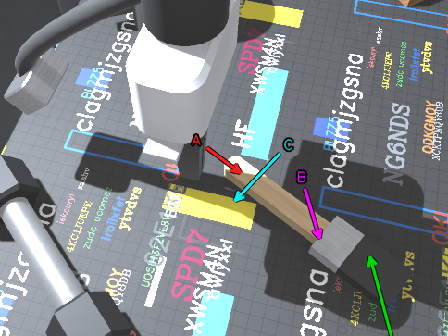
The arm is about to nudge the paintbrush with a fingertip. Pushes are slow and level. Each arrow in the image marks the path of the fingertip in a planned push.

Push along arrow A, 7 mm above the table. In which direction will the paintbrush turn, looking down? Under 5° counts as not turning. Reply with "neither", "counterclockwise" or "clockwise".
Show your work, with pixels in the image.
The push goes from [207, 148] to [239, 172].
In the image, it goes mostly right.
The center of mass is at [320, 232].
The push's line passes through the center of mass.
Pushing right, through the center of mass, slides it with almost no turn.
Answer: neither
